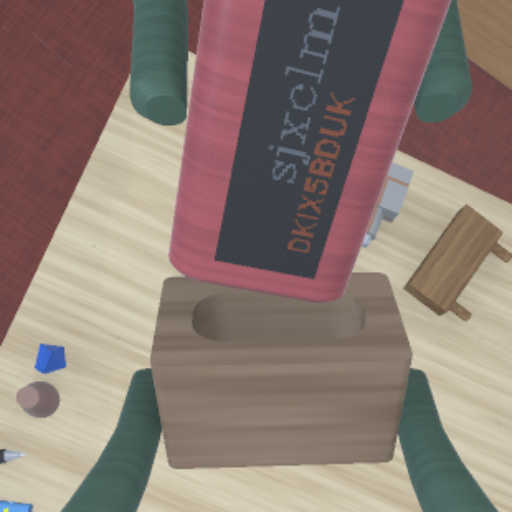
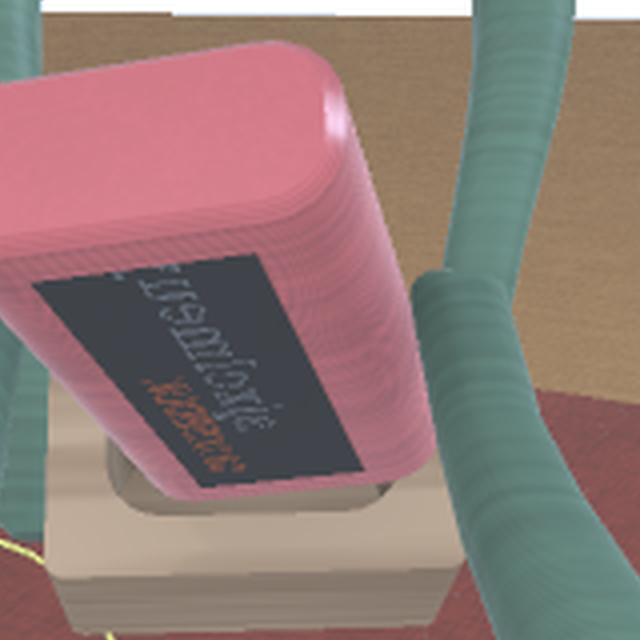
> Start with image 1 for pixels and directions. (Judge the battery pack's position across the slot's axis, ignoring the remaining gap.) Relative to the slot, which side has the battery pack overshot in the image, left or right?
Left
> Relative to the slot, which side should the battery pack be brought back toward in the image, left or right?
Right
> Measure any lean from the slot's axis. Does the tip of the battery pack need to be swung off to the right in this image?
Yes.
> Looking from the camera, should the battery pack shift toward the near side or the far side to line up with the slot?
Near side
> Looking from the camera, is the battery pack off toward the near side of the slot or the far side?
Far side
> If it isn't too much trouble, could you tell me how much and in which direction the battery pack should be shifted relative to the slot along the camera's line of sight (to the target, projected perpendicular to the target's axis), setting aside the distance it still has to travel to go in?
1.0 mm toward the camera
